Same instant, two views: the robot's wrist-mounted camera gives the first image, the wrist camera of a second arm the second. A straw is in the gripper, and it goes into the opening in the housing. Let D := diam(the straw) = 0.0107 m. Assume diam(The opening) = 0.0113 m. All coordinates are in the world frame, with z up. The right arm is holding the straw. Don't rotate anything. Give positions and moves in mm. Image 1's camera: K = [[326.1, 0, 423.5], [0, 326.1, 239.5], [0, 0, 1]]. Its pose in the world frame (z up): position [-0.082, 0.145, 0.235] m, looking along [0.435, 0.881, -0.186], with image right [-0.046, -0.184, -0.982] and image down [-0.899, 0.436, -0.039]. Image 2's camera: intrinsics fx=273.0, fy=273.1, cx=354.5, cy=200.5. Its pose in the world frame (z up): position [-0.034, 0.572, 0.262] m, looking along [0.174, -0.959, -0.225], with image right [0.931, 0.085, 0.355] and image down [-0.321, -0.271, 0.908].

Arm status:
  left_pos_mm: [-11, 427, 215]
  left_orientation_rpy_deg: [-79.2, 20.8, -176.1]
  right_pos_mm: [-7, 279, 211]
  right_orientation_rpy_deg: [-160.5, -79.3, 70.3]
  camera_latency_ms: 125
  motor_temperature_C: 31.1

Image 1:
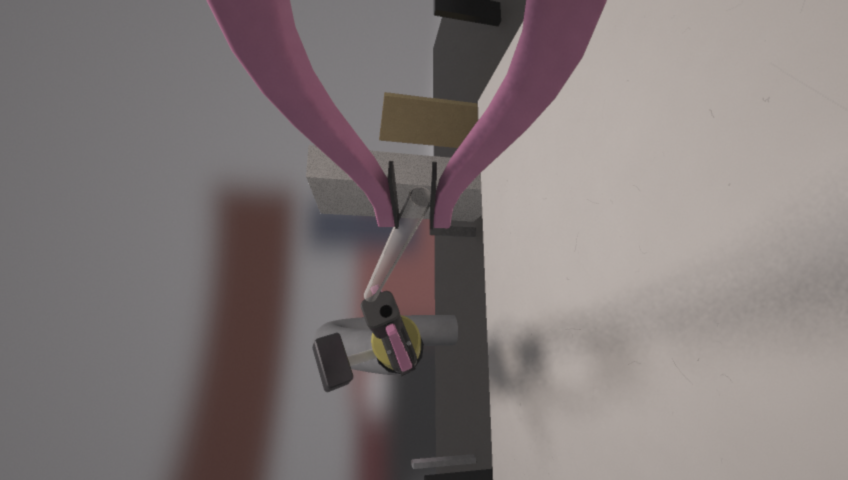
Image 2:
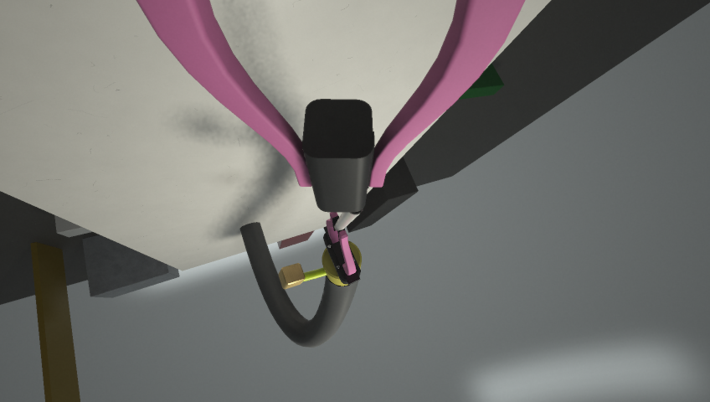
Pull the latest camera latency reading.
125 ms
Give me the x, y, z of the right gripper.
[-7, 279, 211]
